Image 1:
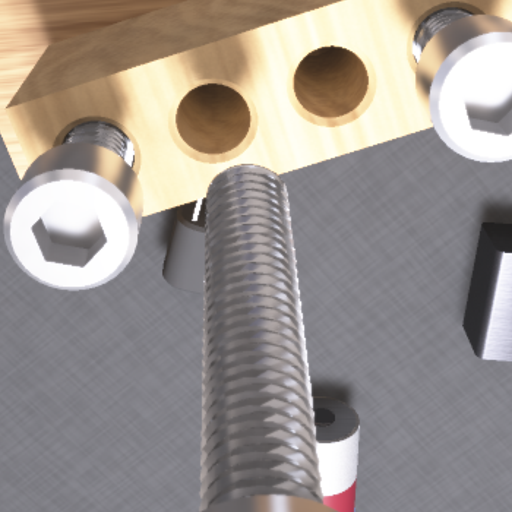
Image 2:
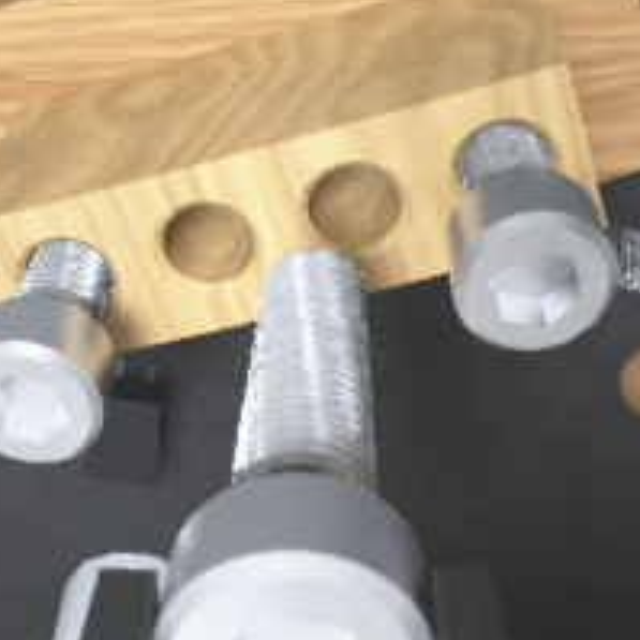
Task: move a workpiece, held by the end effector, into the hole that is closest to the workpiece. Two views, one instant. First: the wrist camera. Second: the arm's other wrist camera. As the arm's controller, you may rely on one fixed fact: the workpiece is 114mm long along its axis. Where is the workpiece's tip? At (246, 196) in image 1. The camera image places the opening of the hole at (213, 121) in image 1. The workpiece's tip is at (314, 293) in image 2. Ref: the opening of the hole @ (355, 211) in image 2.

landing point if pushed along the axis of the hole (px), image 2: (316, 192)
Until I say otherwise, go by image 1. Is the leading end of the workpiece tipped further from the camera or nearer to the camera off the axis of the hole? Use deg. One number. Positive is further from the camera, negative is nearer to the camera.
-11
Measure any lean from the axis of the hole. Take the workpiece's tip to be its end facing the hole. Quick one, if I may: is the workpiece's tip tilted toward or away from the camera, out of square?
Toward
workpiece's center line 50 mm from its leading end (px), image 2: (307, 414)
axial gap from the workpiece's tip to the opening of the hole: 40.2 mm
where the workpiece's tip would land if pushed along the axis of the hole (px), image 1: (243, 137)
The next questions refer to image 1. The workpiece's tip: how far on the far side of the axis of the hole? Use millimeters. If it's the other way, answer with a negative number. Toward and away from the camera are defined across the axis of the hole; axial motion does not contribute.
4.7
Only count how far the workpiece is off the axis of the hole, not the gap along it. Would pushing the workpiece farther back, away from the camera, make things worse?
Yes
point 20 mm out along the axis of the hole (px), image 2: (356, 259)
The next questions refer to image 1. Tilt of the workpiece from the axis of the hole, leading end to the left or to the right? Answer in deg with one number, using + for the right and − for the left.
-1
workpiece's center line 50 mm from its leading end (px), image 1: (254, 347)
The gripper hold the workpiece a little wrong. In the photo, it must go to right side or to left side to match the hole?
Left side
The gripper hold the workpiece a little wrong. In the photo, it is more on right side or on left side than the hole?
Right side
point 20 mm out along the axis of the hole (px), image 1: (212, 147)
